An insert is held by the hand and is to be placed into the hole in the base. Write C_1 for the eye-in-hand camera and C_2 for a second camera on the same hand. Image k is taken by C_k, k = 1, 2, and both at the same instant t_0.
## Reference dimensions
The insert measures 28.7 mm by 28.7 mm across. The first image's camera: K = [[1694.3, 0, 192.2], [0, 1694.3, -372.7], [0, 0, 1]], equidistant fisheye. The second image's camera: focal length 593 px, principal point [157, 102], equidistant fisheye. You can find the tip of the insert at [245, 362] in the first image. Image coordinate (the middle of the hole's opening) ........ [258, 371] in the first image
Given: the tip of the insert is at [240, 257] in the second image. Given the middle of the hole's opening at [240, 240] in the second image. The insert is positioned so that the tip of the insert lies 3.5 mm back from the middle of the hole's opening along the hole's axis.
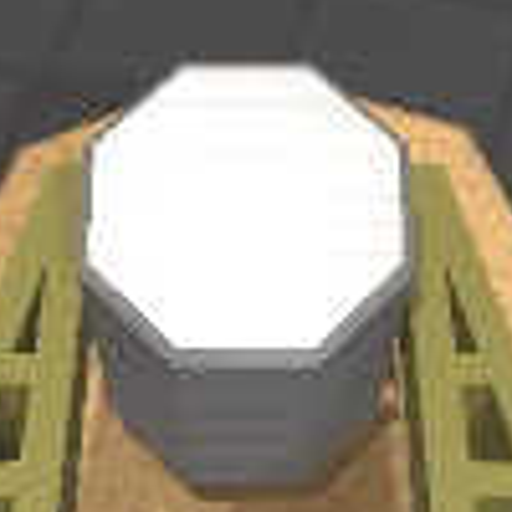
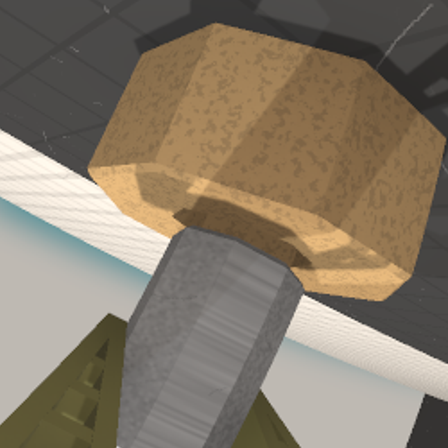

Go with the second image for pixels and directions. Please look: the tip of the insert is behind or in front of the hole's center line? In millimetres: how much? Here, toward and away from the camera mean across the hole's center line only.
Behind, 0.3 mm

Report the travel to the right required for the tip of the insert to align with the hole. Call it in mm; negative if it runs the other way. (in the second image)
-1.2

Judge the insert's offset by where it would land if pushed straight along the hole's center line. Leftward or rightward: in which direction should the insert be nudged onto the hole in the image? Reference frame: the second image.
Leftward

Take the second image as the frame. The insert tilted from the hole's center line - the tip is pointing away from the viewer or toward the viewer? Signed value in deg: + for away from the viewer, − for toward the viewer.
3.5
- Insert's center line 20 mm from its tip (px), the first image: [245, 304]
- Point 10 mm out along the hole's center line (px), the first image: [252, 341]
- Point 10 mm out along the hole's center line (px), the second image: [223, 283]
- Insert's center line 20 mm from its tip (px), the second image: [199, 341]
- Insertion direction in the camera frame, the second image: [0.39, -0.85, 0.36]
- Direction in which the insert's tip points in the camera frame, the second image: [0.45, -0.80, 0.40]
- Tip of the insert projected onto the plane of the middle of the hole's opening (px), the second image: [245, 242]
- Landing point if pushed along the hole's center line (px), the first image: [247, 372]

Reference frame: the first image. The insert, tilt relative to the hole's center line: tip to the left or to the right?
Left

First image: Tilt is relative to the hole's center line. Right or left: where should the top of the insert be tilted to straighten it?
left
